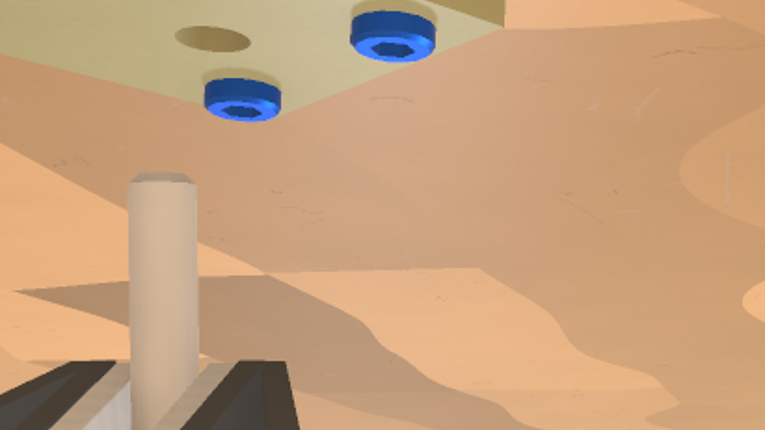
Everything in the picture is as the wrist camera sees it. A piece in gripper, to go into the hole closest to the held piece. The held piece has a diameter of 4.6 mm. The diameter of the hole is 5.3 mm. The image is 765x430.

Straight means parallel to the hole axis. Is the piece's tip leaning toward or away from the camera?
It's leaning toward the camera.
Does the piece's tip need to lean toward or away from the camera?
It needs to lean away from the camera.
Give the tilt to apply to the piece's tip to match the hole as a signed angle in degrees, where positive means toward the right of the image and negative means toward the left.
+4°
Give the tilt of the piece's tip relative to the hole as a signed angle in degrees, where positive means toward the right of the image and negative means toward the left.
-4°
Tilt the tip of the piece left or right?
Right
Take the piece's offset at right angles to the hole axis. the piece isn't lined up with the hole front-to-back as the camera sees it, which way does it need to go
forward, toward the camera
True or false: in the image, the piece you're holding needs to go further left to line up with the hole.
False
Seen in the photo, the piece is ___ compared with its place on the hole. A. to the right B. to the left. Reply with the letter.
B
